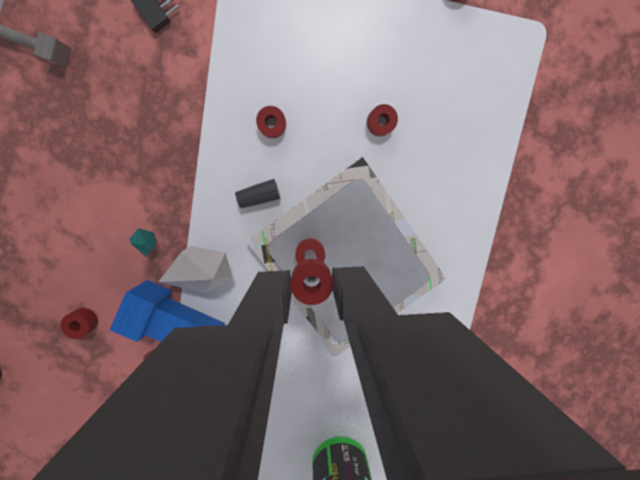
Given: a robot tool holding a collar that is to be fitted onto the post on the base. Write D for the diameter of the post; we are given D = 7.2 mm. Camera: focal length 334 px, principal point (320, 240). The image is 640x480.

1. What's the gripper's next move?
It's lined up and straight, so slide it straight on.
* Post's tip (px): (311, 276)
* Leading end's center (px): (311, 278)
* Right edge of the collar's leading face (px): (331, 276)
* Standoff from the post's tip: 4 mm
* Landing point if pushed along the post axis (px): (311, 276)
